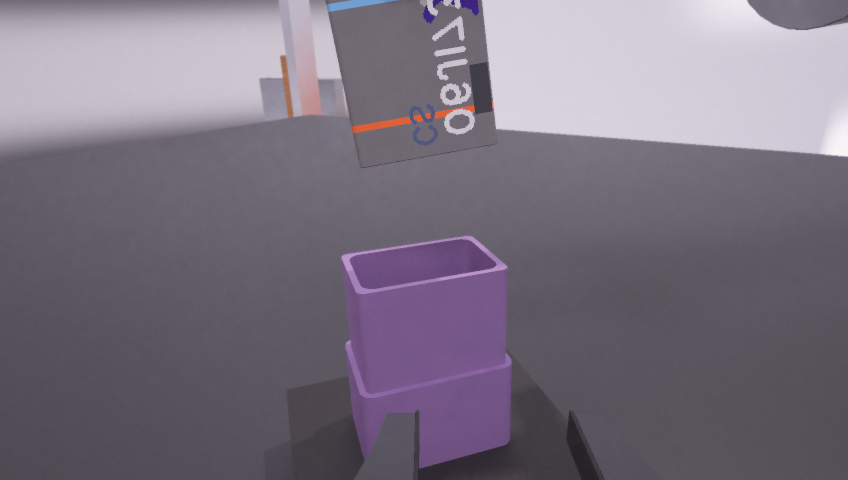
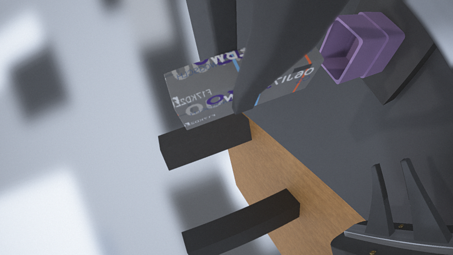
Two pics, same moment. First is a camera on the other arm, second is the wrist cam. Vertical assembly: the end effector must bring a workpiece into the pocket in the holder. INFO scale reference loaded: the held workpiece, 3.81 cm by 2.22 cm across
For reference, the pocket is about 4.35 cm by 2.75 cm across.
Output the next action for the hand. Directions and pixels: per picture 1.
Swing the workpiece's back end 7° right, pivoting on its tip. Twist it 11° counterclockwise, as seen from its back end. Shift the workpiece 2.9 mm left and 4.2 mm farther from the camera. Then guide it straight in.
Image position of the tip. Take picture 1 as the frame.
(425, 149)
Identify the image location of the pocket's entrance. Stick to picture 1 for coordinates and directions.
(421, 261)
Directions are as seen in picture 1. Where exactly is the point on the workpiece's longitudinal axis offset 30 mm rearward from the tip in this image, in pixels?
(408, 39)
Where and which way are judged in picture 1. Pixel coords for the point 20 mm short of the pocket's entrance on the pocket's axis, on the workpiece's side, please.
(418, 202)
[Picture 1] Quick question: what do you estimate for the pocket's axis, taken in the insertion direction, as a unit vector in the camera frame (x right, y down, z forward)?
[0.04, 0.93, 0.36]
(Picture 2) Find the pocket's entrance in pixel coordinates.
(337, 50)
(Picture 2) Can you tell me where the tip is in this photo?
(305, 62)
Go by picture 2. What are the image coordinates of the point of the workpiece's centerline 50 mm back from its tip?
(236, 83)
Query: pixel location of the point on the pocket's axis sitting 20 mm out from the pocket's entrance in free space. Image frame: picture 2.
(319, 54)
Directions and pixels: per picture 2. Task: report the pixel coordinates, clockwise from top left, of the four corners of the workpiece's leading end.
(305, 31), (324, 59), (304, 88), (290, 64)
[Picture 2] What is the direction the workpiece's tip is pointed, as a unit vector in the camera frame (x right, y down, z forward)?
[0.93, -0.34, 0.10]
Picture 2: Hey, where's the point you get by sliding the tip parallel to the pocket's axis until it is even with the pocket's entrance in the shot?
(341, 53)
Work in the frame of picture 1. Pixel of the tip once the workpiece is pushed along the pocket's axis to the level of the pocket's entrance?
(430, 266)
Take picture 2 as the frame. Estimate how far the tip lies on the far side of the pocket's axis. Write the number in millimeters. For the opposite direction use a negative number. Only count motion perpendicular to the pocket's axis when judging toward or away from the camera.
-4.3
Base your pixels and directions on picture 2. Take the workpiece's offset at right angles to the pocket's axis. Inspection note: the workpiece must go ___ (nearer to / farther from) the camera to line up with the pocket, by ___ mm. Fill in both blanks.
Farther from, 4.3 mm
